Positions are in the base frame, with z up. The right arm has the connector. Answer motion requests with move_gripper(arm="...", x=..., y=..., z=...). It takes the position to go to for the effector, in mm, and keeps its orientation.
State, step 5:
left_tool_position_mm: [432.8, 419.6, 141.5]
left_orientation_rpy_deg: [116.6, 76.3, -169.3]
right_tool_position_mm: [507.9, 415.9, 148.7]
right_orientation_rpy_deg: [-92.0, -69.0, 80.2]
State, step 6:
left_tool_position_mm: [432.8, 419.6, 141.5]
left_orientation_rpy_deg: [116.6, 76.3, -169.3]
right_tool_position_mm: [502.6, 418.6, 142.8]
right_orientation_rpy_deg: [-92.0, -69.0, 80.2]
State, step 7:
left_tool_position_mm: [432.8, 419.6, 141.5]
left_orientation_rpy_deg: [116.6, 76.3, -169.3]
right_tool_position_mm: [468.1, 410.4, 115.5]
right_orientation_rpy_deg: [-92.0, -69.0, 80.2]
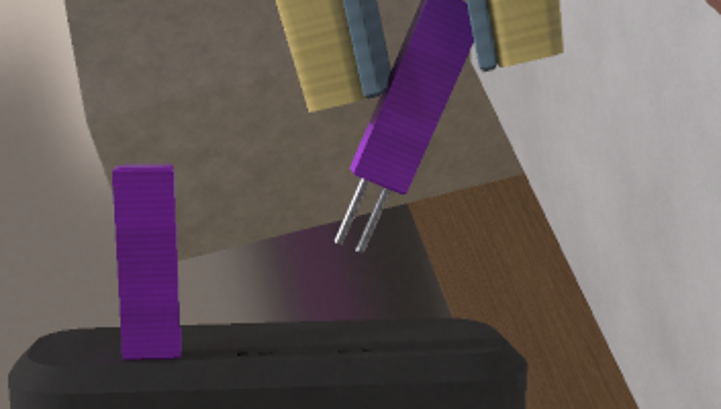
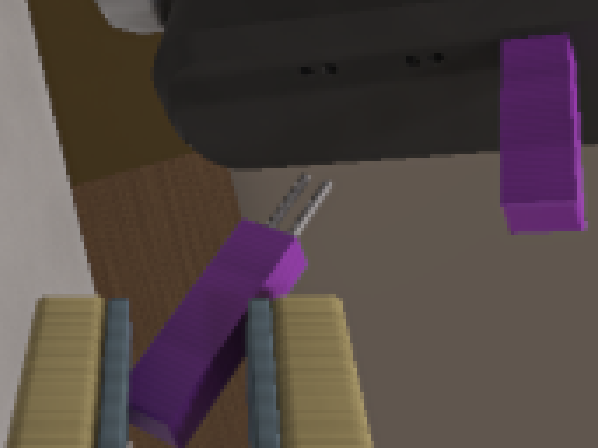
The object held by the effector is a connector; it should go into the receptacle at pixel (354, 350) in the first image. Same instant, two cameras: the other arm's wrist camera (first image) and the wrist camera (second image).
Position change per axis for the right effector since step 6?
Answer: [-34.5, -8.2, -27.3]
